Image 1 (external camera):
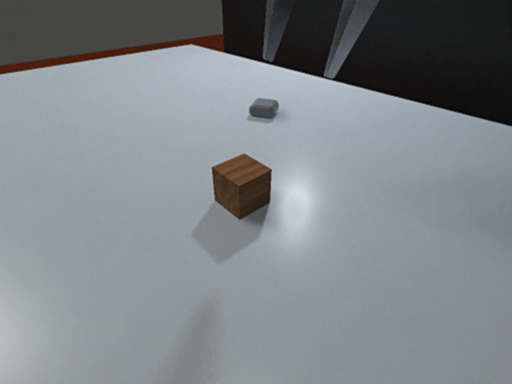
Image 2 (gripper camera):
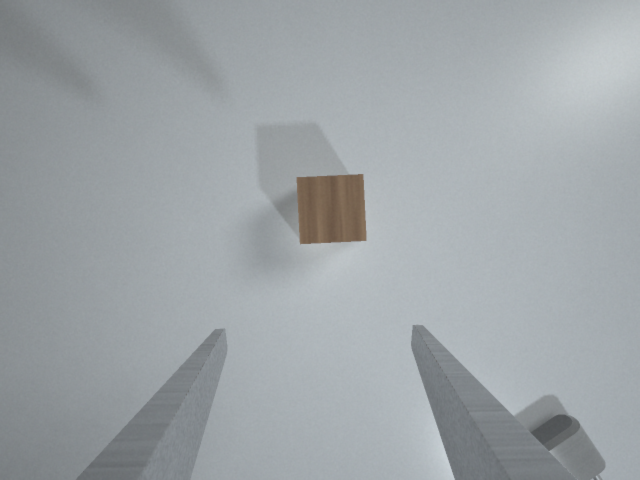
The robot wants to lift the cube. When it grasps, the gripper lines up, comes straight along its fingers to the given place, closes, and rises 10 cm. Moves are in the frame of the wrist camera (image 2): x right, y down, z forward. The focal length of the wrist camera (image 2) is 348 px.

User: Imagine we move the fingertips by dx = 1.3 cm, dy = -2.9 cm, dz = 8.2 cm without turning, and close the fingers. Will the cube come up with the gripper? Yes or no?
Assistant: No

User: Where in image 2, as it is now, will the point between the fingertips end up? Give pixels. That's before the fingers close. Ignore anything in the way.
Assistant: (343, 244)
